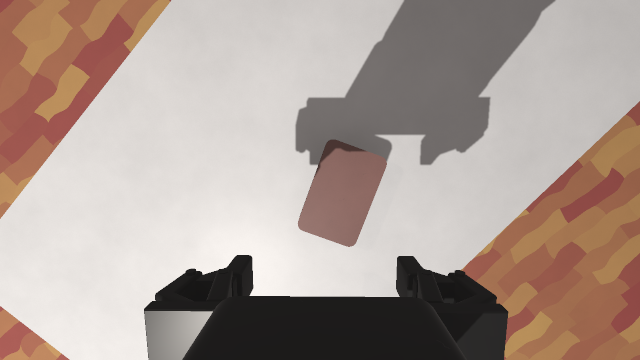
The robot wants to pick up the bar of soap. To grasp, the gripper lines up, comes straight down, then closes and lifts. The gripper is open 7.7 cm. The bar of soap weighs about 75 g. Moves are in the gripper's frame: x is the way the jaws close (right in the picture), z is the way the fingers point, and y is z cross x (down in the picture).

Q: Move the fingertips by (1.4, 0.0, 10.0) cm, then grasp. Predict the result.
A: It's held firmly, and lifts cleanly.

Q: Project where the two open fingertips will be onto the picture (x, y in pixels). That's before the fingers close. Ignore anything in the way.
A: (295, 221) and (384, 221)
